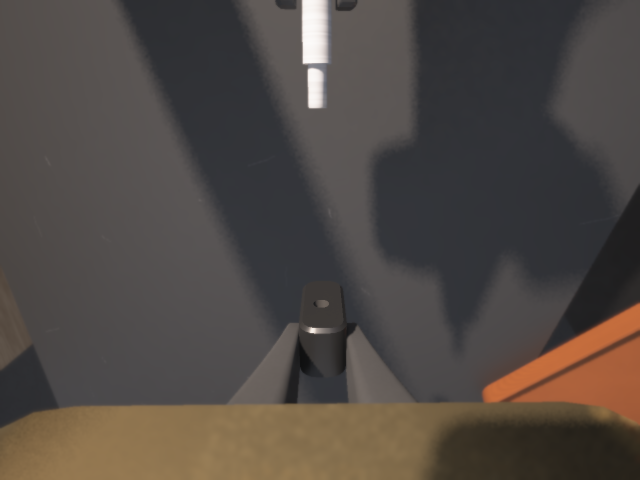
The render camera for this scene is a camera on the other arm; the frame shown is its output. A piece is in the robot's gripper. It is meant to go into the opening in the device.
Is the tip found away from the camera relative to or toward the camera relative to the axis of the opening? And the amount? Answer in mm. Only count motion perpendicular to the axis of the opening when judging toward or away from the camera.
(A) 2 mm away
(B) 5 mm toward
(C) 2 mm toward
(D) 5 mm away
C
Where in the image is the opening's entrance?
(321, 303)
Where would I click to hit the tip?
(317, 107)
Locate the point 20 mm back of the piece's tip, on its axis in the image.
(317, 18)
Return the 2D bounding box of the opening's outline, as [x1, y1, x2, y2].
[313, 299, 329, 307]
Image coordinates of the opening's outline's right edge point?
(329, 303)
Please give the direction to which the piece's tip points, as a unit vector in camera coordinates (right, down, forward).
[0.00, 0.93, 0.37]
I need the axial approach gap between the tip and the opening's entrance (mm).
59 mm
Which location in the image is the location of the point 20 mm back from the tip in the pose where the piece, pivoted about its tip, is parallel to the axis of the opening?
(317, 19)
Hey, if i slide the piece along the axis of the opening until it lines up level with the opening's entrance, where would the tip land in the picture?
(318, 307)
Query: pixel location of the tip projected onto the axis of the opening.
(320, 107)
